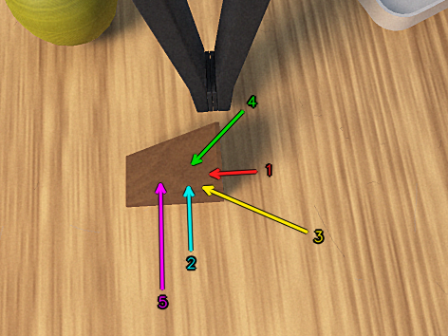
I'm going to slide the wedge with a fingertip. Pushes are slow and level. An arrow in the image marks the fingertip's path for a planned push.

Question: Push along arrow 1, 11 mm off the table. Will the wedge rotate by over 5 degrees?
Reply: No.
